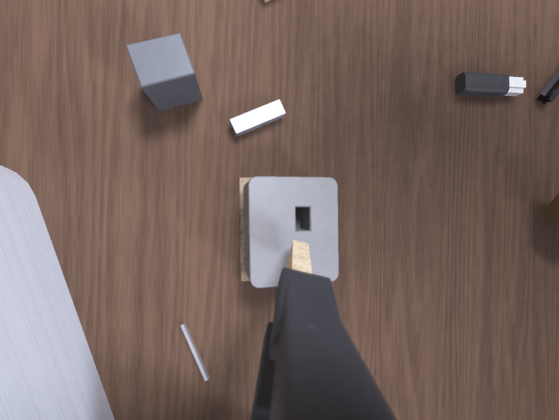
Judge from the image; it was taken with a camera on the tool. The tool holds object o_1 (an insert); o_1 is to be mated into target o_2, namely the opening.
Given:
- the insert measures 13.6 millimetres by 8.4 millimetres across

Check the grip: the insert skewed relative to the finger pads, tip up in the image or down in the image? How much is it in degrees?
0°

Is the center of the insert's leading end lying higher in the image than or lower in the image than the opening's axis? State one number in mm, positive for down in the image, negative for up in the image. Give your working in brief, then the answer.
Tip at x=297, y=253, opening at x=303, y=219
Gap along the axis ≈ 10.1 mm
Pushed straight in, it lands at x=292, y=250
Its miss has a component of 33.3 px down in the image
Scale that way ≈ 1.75 px/mm
Offset = 33.3 / 1.75 = 19.0 mm
Answer: +19.0

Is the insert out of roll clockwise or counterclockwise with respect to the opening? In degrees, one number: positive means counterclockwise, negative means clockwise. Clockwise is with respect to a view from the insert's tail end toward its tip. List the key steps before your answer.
Across its tip, its midline runs from x=290, y=251 to x=305, y=255
Matched to the opening, that would run from x=289, y=253 to x=305, y=253
So it's rolled about 13° clockwise
Answer: -13

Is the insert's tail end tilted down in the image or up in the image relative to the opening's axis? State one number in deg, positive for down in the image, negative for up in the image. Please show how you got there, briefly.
Tip at x=297, y=253
10 mm back along its center line: x=297, y=260
If it were straight, that would be at x=303, y=255
The difference has a component of 5.7 px down in the image
At about 1.99 px/mm, that's 5.7 / 1.99 = 2.9 mm
Its tail end leans asin(2.9 / 10) = 17° that way, so its tip points up in the image
Answer: +17

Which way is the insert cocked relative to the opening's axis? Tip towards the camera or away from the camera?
Away

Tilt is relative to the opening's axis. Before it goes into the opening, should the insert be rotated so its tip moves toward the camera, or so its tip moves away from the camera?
It should be rotated so its tip moves toward the camera.
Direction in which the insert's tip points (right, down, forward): [0.00, -0.23, 0.97]
